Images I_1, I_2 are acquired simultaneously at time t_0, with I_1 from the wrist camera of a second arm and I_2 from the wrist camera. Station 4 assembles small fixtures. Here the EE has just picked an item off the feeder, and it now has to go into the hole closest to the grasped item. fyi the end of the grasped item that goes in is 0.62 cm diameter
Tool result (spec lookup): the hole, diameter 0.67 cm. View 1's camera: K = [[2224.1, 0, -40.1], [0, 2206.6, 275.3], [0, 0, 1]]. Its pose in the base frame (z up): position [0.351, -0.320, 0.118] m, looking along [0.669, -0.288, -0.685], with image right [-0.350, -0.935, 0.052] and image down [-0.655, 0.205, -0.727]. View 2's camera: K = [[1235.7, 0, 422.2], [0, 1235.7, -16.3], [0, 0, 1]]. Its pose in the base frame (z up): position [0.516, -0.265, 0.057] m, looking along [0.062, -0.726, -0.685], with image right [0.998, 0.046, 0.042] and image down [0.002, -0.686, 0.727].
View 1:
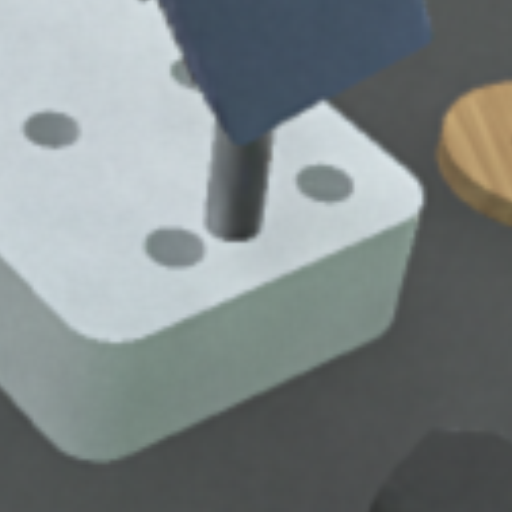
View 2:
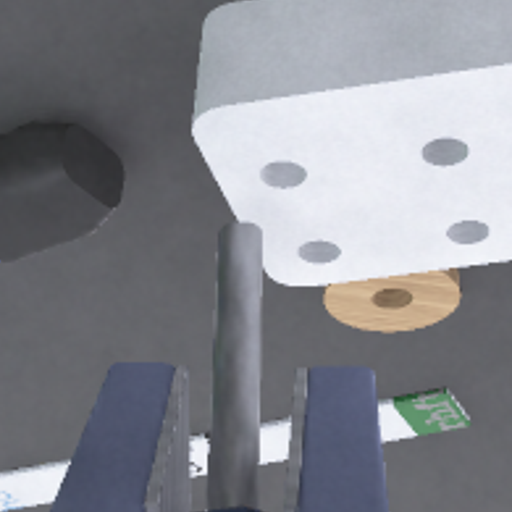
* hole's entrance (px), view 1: [174, 247]
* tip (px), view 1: [233, 223]
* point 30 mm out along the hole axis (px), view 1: [209, 27]
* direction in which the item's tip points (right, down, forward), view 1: [-0.01, 0.74, 0.67]
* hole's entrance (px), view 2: [283, 175]
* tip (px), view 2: [240, 234]
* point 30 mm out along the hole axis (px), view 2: [274, 374]
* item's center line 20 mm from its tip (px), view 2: [236, 366]
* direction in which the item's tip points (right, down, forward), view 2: [-0.08, -0.70, 0.71]
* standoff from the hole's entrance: 7.6 mm
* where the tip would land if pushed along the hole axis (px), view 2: [243, 188]
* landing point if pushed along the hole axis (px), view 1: [223, 275]

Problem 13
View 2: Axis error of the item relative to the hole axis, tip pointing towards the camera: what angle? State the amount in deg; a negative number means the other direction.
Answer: -2

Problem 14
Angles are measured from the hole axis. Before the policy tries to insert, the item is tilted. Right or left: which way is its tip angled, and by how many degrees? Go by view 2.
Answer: Left, 2 degrees

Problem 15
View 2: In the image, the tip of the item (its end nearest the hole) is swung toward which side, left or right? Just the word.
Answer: left

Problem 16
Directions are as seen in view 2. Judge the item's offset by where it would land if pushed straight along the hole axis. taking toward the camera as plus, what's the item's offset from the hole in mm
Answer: -3.6 mm

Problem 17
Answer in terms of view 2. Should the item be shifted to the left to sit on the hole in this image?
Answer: No

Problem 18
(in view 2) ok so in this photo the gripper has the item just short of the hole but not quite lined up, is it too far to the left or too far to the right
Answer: too far to the left

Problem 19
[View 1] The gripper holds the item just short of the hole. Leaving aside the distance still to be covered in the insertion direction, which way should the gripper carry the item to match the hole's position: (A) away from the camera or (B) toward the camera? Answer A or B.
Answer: A
